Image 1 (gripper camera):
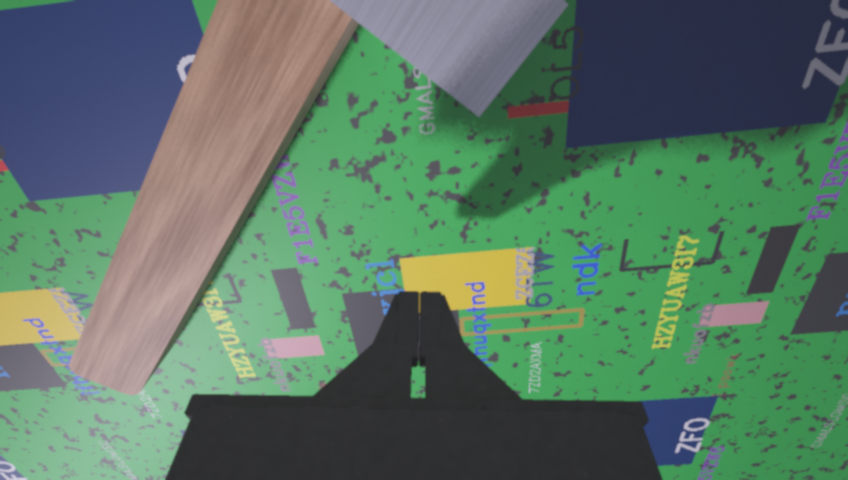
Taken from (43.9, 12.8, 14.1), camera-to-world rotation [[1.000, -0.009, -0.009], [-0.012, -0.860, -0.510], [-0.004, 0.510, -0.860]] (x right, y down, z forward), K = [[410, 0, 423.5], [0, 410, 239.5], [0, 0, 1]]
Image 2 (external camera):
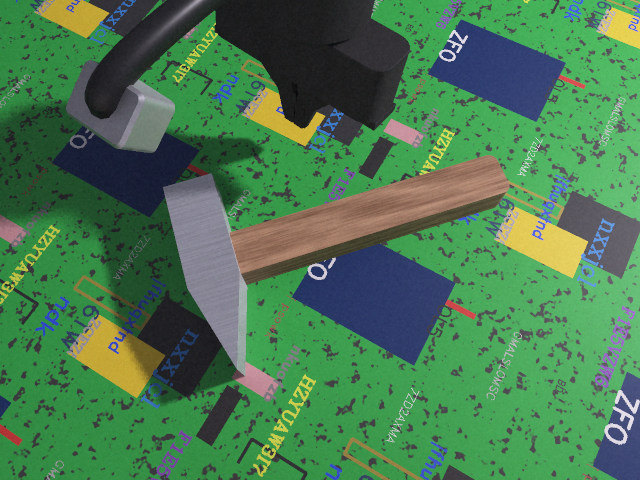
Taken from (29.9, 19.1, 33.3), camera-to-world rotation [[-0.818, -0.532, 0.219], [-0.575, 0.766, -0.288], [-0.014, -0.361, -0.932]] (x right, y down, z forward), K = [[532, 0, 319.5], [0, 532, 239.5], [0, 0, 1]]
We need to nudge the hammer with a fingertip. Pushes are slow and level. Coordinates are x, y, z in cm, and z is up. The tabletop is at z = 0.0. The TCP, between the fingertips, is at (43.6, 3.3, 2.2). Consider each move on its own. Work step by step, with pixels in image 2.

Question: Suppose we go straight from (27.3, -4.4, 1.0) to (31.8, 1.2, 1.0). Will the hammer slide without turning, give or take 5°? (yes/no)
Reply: Center of mass: (225, 254)
Path: (556, 166) to (456, 193)
Looking along the push, its line passes 0.1 cm right of the center of mass.
That leaves almost no lever to turn it.
Answer: yes

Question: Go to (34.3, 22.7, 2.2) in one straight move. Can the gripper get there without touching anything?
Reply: Path of the gripper's tip: (296, 120) to (223, 453)
Height above the table: 2.2 cm to 2.2 cm
After 6.6 cm, a finger hits the hammer at (287, 215).
Answer: No.
